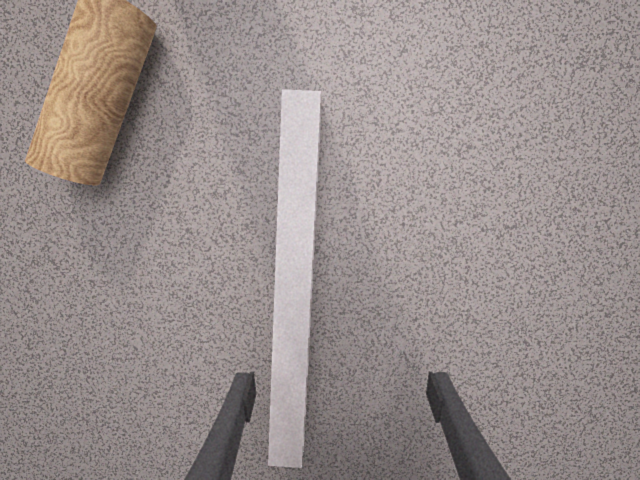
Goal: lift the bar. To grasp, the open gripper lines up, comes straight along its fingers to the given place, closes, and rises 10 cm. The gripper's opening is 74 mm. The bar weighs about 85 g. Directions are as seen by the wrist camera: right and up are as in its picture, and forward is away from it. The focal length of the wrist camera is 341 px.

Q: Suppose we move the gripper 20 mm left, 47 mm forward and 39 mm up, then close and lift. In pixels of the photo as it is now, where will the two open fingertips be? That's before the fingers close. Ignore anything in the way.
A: (235, 279) and (364, 278)

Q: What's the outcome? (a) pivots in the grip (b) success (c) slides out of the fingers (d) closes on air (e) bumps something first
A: b

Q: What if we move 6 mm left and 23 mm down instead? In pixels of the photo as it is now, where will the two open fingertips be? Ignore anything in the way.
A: (240, 434) and (411, 435)

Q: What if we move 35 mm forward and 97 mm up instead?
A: (267, 174) and (406, 172)

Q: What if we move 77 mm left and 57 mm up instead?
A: (77, 251) and (246, 250)

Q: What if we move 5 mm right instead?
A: (266, 382) and (438, 382)

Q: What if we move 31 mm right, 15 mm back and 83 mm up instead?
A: (327, 186) and (519, 183)

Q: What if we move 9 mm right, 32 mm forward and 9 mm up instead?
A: (283, 340) and (424, 340)
